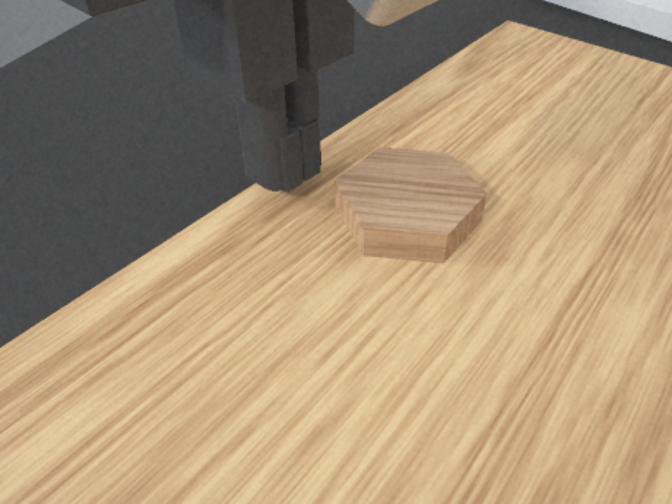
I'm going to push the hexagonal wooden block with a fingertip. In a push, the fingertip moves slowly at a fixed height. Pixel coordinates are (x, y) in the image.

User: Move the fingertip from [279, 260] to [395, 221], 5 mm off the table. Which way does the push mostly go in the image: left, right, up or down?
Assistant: right

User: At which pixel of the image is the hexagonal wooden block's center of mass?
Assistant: [409, 201]

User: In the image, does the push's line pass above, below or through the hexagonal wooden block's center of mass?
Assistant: Below it

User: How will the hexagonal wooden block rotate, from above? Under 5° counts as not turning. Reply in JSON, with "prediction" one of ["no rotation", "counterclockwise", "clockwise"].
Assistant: {"prediction": "counterclockwise"}
